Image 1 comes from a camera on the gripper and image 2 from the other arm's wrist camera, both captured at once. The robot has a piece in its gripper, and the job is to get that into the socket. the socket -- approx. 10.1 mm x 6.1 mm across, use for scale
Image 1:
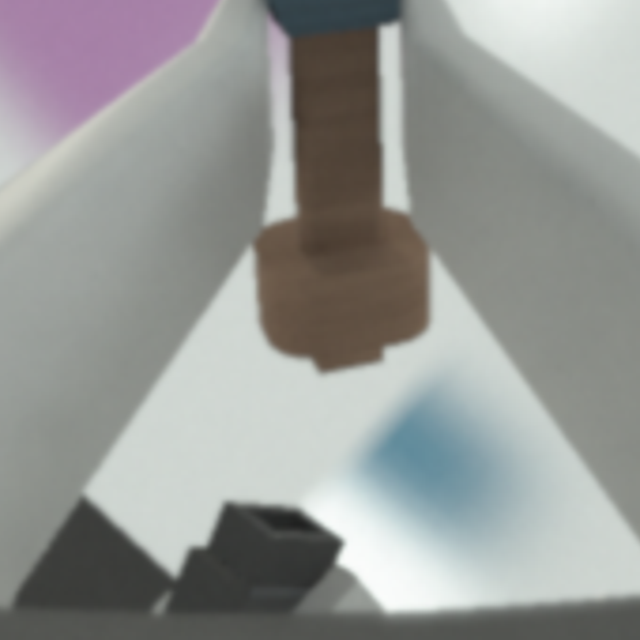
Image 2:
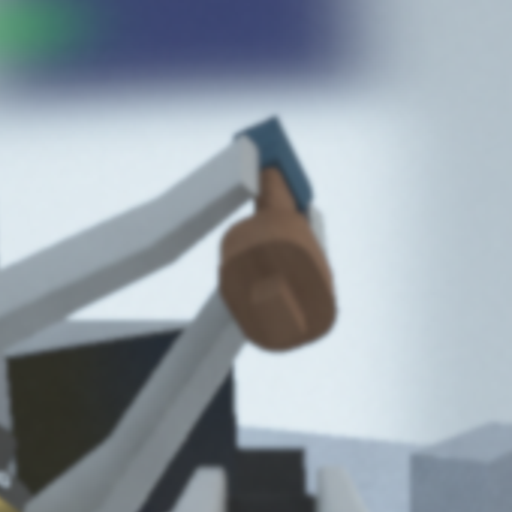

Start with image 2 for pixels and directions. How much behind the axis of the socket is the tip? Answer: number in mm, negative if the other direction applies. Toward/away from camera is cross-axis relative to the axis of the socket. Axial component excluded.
-0.6

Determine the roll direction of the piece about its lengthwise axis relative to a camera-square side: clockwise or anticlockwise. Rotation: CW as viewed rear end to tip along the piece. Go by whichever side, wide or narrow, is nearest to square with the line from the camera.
Clockwise

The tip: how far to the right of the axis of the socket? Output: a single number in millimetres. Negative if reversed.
1.5

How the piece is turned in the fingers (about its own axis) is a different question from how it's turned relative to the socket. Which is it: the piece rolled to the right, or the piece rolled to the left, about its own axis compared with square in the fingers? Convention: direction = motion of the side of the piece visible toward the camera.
Right

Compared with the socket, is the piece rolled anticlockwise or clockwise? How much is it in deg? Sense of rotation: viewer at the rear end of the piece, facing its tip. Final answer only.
24° clockwise

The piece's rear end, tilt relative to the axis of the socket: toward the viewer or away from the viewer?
Away
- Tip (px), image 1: (345, 359)
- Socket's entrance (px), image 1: (286, 521)
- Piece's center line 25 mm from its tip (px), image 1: (339, 192)
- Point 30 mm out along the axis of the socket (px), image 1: (367, 321)
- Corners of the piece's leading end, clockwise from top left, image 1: (309, 355), (371, 343), (382, 362), (319, 375)
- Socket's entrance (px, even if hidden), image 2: (271, 461)
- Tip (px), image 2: (279, 319)
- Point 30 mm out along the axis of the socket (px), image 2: (269, 287)
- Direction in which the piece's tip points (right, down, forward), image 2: [0.04, 0.70, -0.72]
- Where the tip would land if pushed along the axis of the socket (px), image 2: (281, 459)
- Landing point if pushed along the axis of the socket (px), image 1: (281, 516)
